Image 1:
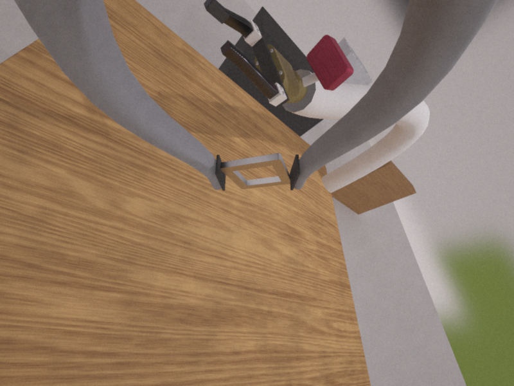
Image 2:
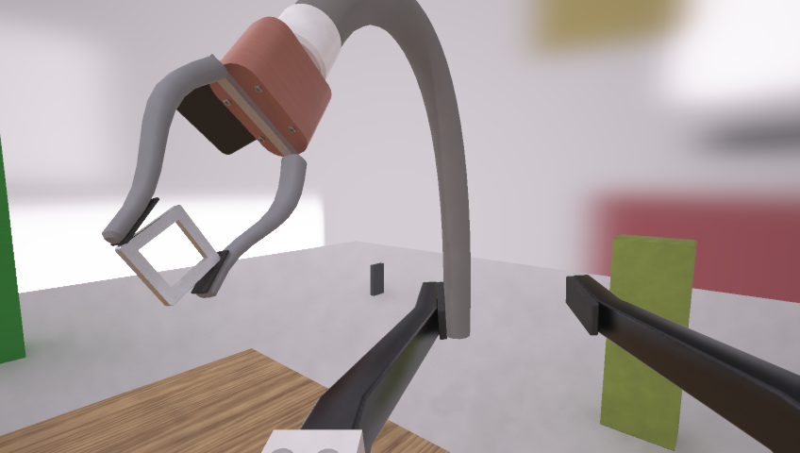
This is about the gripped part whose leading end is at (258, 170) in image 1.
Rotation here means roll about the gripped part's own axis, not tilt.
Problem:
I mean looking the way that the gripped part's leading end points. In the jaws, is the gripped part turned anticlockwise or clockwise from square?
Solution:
Anticlockwise

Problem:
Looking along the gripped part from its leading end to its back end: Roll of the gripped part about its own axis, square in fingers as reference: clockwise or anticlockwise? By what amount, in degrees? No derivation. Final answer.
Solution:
Clockwise, 17°
